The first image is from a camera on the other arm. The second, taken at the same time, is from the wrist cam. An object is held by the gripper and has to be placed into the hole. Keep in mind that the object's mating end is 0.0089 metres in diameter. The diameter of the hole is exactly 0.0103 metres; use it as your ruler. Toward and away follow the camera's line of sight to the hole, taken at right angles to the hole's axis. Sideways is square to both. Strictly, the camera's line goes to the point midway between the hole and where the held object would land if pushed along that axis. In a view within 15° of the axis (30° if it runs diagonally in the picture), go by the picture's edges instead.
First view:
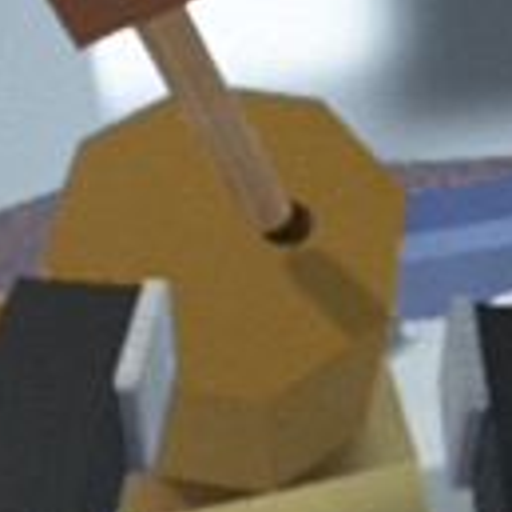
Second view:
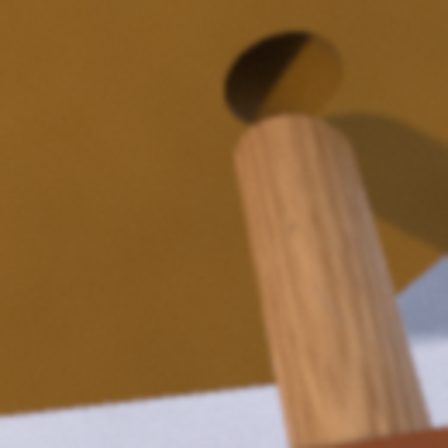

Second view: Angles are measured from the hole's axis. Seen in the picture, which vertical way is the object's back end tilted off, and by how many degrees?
Down, 14°
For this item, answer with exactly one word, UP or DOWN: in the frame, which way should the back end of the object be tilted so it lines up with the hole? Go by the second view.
UP
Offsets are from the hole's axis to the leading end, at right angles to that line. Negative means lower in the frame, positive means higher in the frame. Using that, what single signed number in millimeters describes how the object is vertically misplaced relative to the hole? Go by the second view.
-4.2 mm
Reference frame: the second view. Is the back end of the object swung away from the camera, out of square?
No
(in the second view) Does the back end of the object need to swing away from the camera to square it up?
Yes
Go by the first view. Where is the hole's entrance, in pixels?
(286, 223)
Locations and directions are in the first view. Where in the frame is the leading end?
(267, 212)
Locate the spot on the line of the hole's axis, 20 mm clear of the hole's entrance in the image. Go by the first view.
(287, 160)
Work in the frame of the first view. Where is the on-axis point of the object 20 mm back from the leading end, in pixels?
(226, 138)
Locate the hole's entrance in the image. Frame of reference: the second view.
(283, 80)
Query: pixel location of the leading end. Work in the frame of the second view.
(293, 159)
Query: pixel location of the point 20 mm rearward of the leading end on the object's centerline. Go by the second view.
(323, 284)
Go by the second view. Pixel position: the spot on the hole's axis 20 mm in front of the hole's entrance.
(410, 201)
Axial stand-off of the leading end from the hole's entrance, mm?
7.8 mm
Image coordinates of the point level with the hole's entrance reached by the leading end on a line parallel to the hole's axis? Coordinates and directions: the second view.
(248, 114)
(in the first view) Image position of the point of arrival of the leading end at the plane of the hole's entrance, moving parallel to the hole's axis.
(268, 235)
